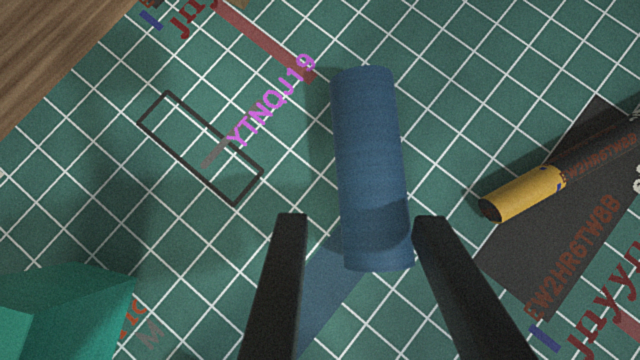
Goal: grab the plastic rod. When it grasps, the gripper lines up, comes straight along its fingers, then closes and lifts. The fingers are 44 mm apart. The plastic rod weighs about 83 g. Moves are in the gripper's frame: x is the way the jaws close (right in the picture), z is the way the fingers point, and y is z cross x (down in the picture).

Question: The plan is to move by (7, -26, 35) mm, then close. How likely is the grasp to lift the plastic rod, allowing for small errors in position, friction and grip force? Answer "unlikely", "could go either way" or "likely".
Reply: could go either way
